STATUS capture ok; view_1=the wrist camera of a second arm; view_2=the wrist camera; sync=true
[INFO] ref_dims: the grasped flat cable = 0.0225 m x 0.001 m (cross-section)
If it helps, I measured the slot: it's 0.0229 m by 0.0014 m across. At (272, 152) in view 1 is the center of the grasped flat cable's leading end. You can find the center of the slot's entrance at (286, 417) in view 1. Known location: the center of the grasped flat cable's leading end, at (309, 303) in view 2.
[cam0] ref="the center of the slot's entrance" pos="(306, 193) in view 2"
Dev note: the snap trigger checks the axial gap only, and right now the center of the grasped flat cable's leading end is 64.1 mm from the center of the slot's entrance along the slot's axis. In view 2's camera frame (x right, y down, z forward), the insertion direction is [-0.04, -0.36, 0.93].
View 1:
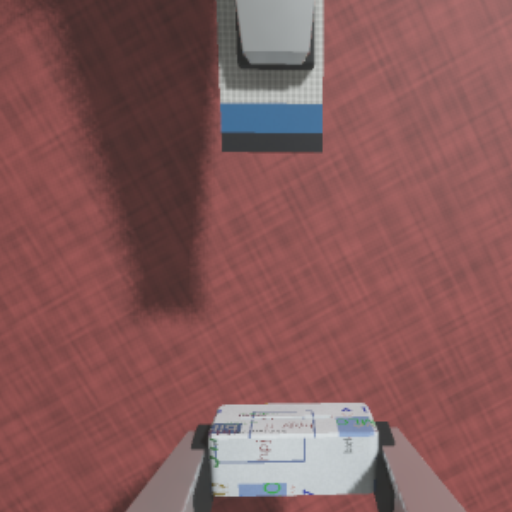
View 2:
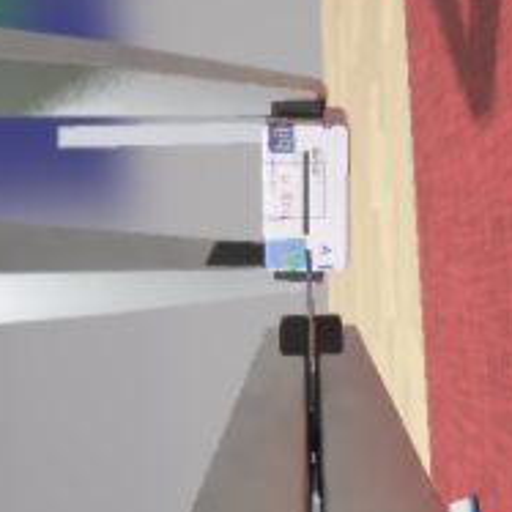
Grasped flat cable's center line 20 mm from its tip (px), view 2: (311, 360)
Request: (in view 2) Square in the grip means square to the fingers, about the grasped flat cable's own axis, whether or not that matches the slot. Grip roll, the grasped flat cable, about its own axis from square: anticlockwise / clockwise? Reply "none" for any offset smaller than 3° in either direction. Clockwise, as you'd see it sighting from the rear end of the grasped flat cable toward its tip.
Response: none
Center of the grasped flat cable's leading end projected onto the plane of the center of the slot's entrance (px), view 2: (306, 186)
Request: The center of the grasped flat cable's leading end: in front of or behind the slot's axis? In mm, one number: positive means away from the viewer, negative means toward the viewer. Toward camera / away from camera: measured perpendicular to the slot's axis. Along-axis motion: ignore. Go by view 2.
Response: -2
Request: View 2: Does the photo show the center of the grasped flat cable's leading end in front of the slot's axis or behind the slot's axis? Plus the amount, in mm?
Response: 2 mm in front
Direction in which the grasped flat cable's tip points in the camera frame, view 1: [0.00, 0.97, 0.26]
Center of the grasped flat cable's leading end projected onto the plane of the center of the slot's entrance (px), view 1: (278, 417)
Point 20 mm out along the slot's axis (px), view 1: (285, 342)
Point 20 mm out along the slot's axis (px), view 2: (307, 223)
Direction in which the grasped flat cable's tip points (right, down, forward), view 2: [-0.04, -0.37, 0.93]
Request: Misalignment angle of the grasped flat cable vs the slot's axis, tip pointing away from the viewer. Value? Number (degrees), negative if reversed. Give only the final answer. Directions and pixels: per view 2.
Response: 0
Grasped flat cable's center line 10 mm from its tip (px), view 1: (271, 103)
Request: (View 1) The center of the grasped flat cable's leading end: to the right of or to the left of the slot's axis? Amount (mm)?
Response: 2 mm left
